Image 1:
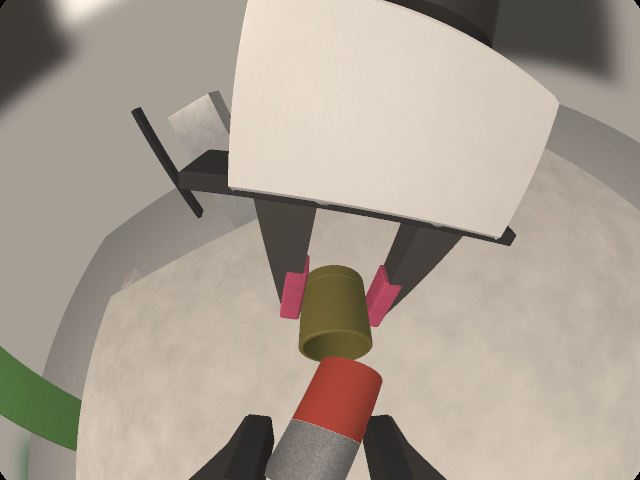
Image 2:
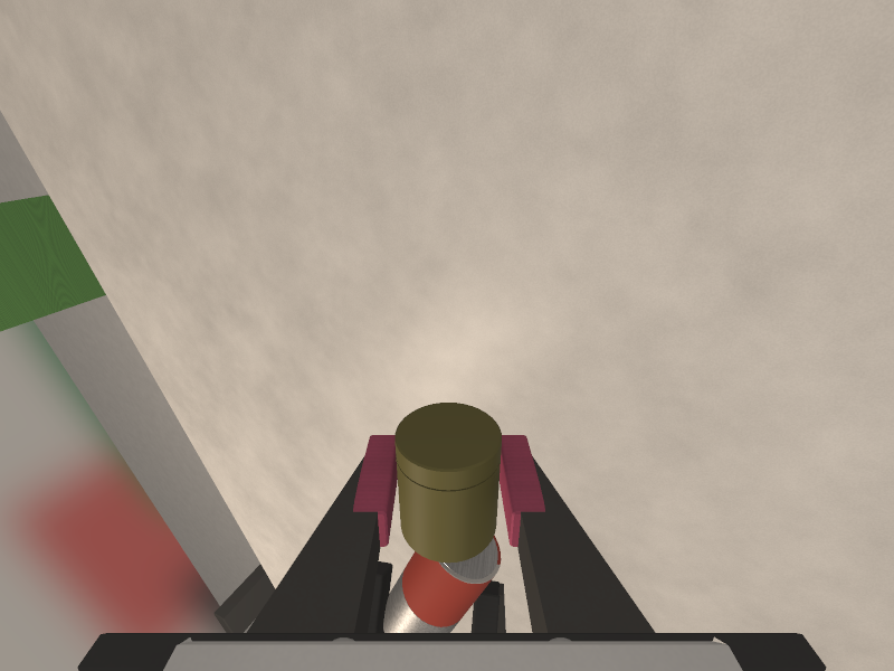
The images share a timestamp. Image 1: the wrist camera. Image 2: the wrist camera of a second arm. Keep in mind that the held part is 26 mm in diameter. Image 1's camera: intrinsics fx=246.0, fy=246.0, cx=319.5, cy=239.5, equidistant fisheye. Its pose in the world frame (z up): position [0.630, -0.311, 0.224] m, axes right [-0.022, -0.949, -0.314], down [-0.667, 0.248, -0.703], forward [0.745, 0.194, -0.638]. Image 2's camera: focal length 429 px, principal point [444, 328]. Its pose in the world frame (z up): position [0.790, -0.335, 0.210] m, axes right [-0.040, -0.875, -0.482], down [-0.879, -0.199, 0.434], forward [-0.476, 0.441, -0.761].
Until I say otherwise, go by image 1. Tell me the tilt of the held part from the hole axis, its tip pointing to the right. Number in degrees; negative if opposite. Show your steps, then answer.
Tip at [351, 372]
30 mm back along its center line: [321, 441]
If it were straight, that would be at [355, 446]
The difference has a component of 33.9 px to the left
At about 2.92 px/mm, that's 33.9 / 2.92 = 11.6 mm
Its tail end leans asin(11.6 / 30) = 23° that way, so its tip points to the right
=> 23

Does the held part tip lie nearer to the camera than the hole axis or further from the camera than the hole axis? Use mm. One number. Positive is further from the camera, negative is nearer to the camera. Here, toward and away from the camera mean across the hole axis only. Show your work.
Image 1: tip at [351, 372], hole at [335, 349]
Image 2: tip at [466, 543], hole at [448, 520]
Let g be the gap along the axis, d the offset away from image 1's camera, and s the offset to the right in image 1
s ≈ 5.7 mm
In image 1 it looks 10.2 mm out along the axis: 0.9 g + 0.45 d - 0.01 s = 10.2
In image 2 it looks 7.1 mm out along the axis: 0.66 g - 0.73 d + 0.21 s = 7.1
Solving: g = 10.6 mm, d = 1.5 mm
=> 1.5

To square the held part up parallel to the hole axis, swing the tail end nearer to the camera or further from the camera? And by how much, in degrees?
further, 3°
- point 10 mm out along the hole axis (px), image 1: [336, 371]
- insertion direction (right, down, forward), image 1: [0.00, -0.62, 0.79]
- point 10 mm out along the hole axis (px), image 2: [448, 541]
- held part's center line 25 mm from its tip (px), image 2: [438, 584]
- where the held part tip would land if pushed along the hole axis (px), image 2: [466, 520]
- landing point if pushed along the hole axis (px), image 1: [349, 349]

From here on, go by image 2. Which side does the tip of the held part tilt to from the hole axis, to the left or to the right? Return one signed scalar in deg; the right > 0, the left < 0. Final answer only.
23

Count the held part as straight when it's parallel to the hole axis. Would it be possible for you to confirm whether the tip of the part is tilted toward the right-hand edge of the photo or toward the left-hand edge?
It is tilted toward the right-hand edge.
